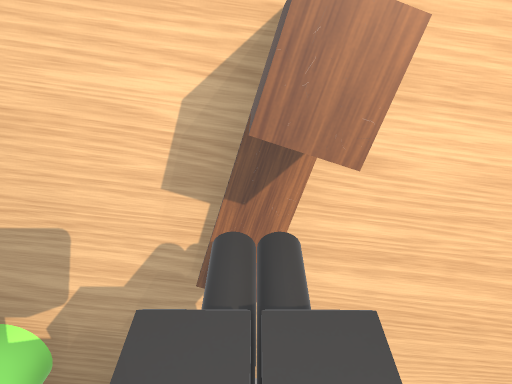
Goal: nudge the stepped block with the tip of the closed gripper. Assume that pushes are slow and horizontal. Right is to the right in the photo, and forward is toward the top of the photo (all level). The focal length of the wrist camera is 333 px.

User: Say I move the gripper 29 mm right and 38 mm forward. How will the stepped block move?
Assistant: It slides, and turns counterclockwise by about 20° (seen from above).
